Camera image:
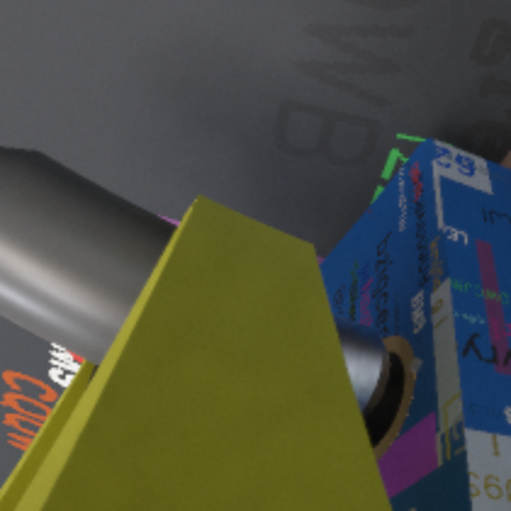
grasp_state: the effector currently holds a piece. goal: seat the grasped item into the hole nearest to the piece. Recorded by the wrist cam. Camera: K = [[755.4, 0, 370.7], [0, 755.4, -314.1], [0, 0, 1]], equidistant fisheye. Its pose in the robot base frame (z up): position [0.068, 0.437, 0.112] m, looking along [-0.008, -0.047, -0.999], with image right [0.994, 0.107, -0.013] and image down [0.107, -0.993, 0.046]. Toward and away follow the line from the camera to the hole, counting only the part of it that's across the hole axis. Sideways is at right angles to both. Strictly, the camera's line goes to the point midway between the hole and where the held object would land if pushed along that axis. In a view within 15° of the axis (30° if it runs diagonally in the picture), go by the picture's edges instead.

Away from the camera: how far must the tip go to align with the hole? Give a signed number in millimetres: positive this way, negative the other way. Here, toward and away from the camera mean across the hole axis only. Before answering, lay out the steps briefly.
Tip at (368, 383), hole at (372, 403)
Gap along the axis ≈ 3.3 mm
Pushed straight in, it lands at (391, 389)
Its miss has a component of 12.8 px nearer to the camera
Scale that way ≈ 3.3 px/mm
Offset = 12.8 / 3.3 = 3.9 mm
=> 3.9
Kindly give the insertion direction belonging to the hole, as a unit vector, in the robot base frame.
[0.92, -0.40, 0.00]
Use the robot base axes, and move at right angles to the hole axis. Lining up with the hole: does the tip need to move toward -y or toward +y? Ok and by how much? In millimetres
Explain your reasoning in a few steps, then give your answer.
Move toward the bottom of the picture ≈ 2.5 mm, along [-0.24, -0.56, 0.79]
Move further from the camera ≈ 3.9 mm, along [-0.32, -0.73, -0.61]
y: 2.5 × -0.56 + 3.9 × -0.73 = -4.2 mm
=> -y, 4.2 mm
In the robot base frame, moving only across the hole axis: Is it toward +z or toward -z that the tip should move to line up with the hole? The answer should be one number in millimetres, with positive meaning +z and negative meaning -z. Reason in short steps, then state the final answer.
Move toward the bottom of the picture ≈ 2.5 mm, along [-0.24, -0.56, 0.79]
Move further from the camera ≈ 3.9 mm, along [-0.32, -0.73, -0.61]
z: 2.5 × 0.79 + 3.9 × -0.61 = -0.4 mm
=> -0.4
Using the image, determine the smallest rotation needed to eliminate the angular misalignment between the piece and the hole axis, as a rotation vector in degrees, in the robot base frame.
[0, 0, 0]
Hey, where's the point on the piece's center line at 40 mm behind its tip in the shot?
(62, 256)
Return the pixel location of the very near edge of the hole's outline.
(398, 410)
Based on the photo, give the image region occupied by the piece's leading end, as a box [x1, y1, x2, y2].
[347, 347, 389, 419]
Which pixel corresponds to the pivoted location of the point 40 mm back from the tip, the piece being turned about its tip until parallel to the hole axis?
(62, 256)
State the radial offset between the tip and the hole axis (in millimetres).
4.6 mm
